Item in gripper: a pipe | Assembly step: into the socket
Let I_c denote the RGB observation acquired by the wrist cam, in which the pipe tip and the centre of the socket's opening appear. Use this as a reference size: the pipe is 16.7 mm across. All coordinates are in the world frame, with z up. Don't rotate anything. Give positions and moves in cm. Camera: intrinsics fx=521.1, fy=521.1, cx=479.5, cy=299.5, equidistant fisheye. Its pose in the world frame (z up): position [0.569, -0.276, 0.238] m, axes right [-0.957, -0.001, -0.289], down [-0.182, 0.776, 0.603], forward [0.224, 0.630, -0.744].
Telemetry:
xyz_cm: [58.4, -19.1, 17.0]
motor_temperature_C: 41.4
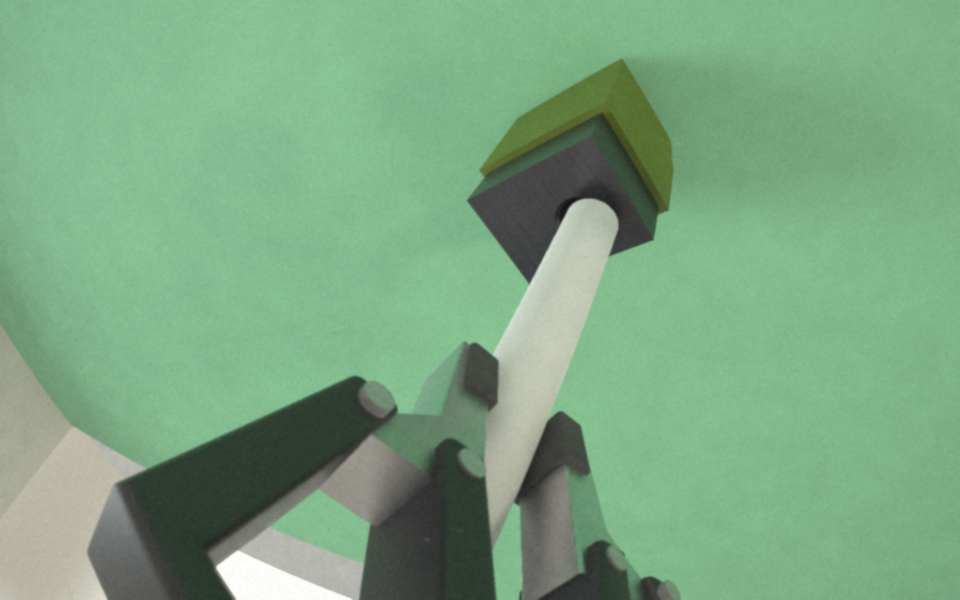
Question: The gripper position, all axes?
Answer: [58.4, -19.1, 17.0]
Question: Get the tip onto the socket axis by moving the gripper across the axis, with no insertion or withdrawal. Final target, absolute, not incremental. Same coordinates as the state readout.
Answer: [58.7, -18.7, 17.0]
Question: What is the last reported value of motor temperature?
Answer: 41.4 C
